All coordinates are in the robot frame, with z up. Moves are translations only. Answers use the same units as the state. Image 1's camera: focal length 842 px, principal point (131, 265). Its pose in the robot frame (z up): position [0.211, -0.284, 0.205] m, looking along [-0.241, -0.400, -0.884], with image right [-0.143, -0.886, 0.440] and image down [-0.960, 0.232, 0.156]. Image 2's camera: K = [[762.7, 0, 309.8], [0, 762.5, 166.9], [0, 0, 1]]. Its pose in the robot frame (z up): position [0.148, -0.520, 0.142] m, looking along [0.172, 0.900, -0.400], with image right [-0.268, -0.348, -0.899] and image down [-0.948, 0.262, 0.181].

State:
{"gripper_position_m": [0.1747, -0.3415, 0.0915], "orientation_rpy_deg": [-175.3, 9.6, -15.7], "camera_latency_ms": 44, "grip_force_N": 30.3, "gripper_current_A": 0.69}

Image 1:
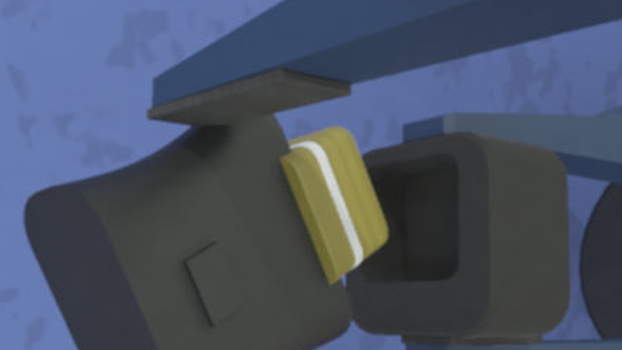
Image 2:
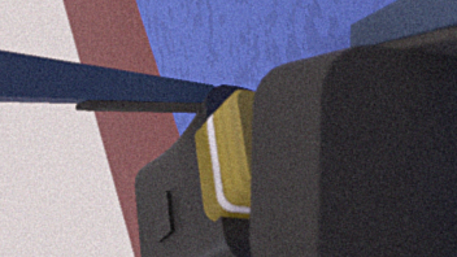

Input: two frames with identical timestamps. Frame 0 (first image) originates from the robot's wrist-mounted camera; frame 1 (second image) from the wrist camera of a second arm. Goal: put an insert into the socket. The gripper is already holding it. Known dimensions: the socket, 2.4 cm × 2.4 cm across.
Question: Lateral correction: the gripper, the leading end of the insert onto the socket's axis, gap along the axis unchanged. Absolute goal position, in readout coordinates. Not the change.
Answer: [0.1716, -0.3407, 0.0923]
